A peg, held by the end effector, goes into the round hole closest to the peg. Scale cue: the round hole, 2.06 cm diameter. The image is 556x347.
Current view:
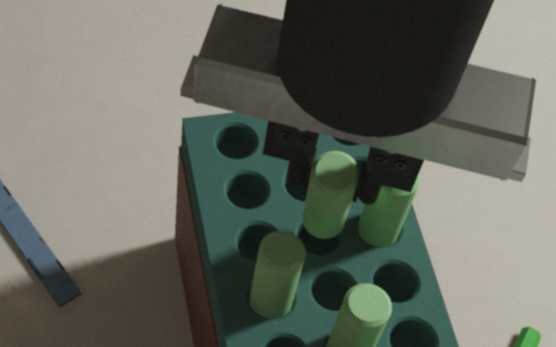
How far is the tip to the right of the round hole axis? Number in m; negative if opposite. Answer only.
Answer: 0.0000
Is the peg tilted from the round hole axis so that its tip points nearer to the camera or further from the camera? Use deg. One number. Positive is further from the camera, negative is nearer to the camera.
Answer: +12
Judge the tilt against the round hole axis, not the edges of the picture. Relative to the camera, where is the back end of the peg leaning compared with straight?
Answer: Toward the camera
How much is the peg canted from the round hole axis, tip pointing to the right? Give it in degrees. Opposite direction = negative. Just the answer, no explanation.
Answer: +1
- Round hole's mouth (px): (319, 234)
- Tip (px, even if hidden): (323, 219)
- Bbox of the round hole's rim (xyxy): [297, 215, 340, 253]
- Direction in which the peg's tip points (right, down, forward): [0.09, 0.36, 0.93]
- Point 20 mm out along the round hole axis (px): (325, 213)
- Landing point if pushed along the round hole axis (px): (319, 233)
